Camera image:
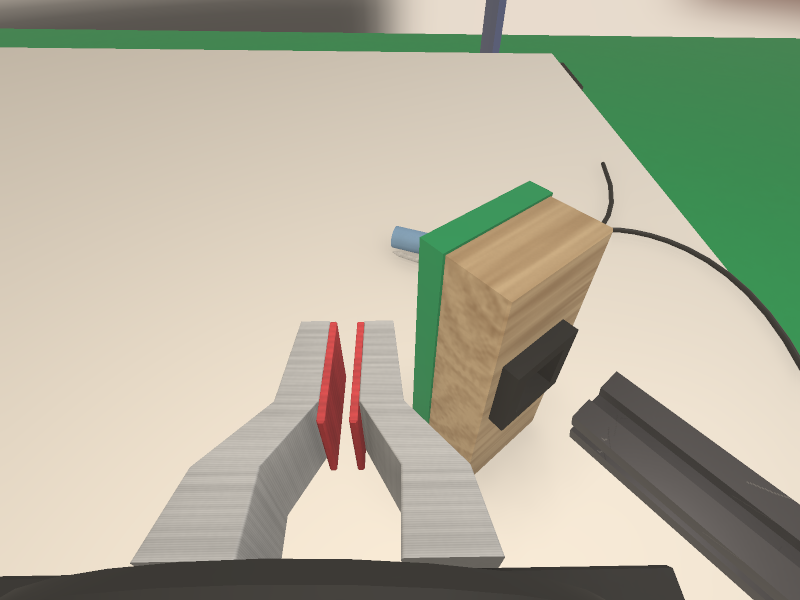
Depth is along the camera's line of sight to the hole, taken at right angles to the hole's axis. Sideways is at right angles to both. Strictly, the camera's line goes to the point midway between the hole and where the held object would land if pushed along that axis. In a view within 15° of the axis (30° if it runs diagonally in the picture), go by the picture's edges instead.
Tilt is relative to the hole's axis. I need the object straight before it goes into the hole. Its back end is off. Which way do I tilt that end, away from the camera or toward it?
Away from the camera.

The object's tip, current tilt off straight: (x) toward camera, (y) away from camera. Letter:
y

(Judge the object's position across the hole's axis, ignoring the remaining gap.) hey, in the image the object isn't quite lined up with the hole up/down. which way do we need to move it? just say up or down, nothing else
down

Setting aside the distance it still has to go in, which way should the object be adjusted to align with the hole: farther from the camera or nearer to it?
Farther

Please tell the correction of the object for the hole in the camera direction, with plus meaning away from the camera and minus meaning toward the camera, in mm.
+6 mm

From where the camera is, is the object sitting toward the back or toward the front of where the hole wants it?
front
